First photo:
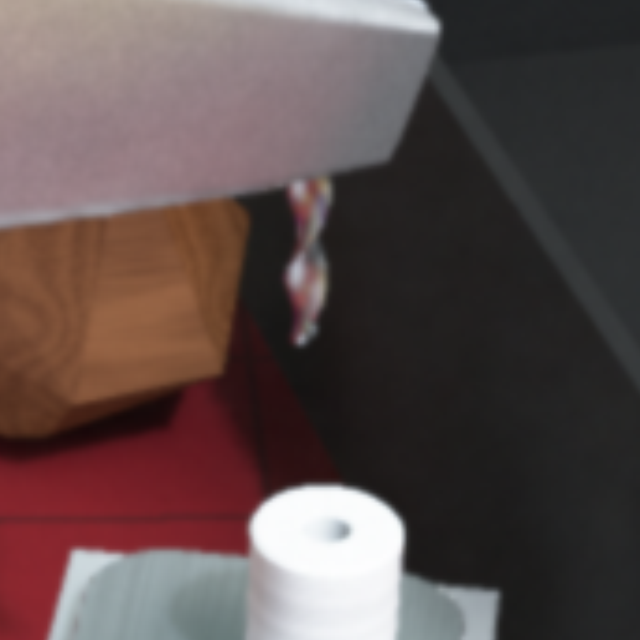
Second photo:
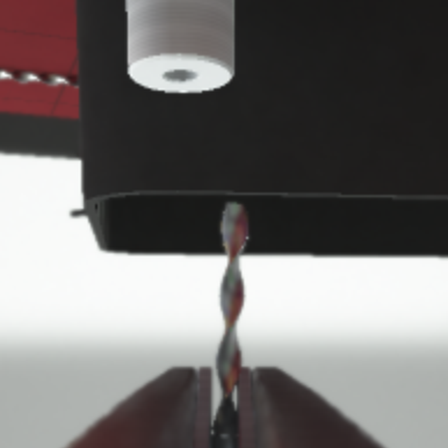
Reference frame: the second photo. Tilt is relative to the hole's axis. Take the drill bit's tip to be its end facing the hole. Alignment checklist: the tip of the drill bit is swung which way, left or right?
right
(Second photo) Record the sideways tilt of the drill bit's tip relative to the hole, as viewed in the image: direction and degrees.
Right, 2.9°
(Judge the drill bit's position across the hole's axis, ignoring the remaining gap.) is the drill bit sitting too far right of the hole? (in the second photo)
yes
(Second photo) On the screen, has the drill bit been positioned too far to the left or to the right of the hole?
It has been positioned too far to the right.
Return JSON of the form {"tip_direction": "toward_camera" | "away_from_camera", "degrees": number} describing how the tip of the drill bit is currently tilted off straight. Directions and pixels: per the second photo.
{"tip_direction": "away_from_camera", "degrees": 2.2}
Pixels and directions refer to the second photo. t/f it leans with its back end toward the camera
true
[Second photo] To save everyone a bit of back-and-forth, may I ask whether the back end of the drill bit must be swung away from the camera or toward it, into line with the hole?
Away
